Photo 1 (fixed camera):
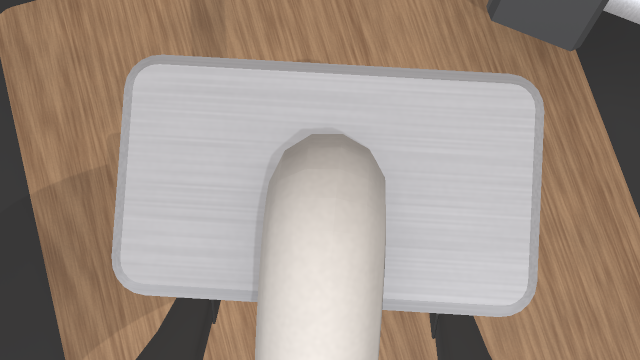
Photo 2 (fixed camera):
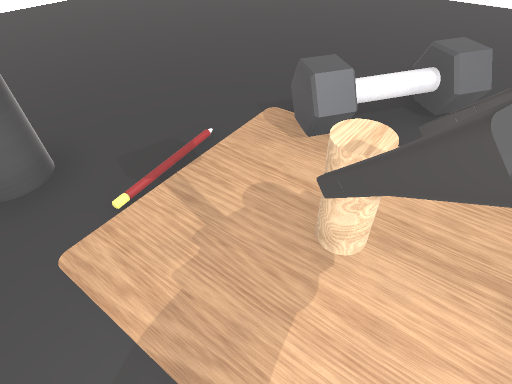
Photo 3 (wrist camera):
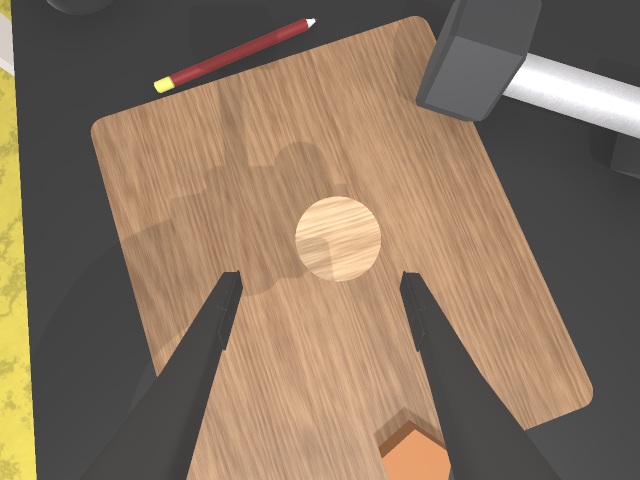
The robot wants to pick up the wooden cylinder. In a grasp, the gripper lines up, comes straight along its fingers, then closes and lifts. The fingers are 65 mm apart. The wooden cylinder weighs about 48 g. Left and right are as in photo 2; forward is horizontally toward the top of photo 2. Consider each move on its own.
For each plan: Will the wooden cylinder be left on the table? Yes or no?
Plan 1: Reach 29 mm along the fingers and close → No
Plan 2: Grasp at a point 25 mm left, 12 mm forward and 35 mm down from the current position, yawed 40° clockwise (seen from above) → Yes
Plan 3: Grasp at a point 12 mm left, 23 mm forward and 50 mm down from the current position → No
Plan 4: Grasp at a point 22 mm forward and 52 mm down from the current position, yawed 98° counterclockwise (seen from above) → No
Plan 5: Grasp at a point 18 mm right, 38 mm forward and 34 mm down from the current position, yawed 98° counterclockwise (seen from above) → Yes
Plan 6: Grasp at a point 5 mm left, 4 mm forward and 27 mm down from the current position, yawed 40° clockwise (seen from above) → Yes
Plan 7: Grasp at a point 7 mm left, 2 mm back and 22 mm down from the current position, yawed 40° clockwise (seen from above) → Yes
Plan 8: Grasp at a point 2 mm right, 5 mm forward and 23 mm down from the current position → Yes
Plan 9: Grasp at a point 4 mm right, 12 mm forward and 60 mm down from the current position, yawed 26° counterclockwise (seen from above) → No
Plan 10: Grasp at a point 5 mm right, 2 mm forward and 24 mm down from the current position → Yes
